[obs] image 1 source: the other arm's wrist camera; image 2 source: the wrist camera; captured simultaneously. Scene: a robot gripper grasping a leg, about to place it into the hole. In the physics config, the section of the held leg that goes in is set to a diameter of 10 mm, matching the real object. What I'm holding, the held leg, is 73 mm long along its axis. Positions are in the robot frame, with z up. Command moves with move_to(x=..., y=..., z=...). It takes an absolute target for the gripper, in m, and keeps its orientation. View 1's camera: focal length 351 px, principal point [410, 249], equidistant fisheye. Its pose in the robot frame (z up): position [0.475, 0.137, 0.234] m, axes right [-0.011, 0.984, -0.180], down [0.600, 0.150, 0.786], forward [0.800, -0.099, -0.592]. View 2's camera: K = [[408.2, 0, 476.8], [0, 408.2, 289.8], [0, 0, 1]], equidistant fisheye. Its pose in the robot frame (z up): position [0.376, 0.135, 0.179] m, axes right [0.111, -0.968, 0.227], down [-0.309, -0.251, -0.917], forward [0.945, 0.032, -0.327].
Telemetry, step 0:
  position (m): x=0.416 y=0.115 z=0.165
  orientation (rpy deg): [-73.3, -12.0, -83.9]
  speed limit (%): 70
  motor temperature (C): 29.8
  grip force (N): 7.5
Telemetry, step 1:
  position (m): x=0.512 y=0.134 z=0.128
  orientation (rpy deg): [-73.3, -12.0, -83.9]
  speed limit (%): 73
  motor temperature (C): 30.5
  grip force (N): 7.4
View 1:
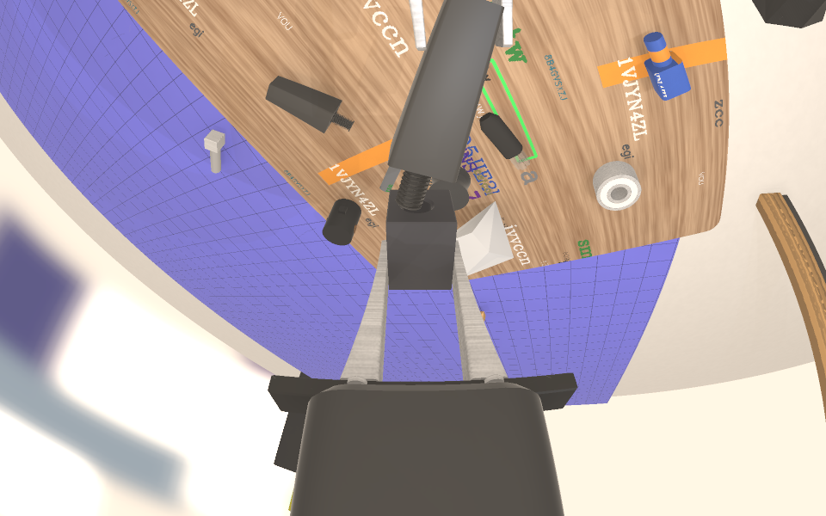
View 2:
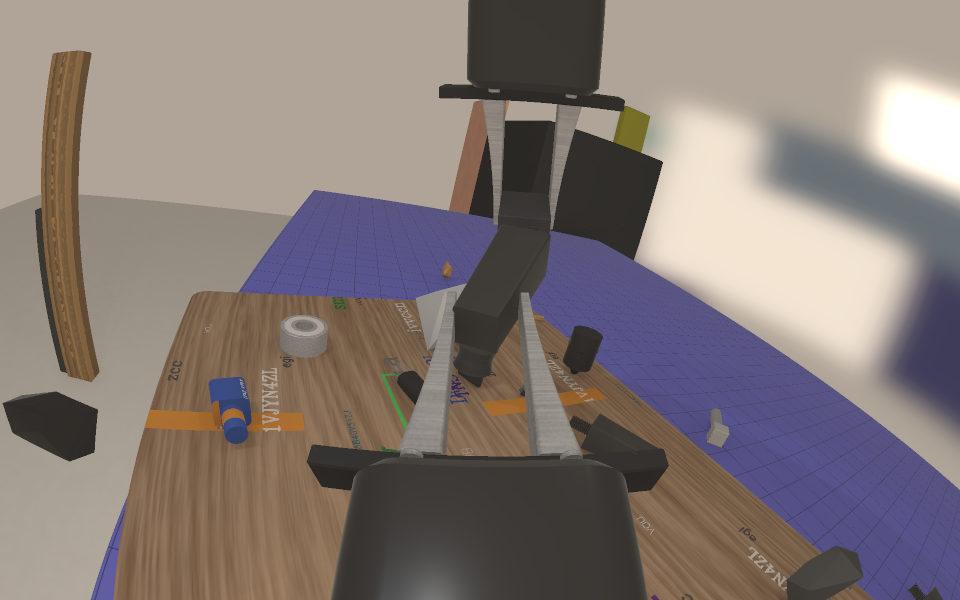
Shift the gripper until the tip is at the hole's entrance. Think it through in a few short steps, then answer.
Now at x=0.512 y=0.134 z=0.128
Move by x=0.005 y=0.002 z=-0.005
x: 0.512 + 0.005 = 0.517
y: 0.134 + 0.002 = 0.136
z: 0.128 - 0.005 = 0.123
Answer: move_to(x=0.517, y=0.136, z=0.123)
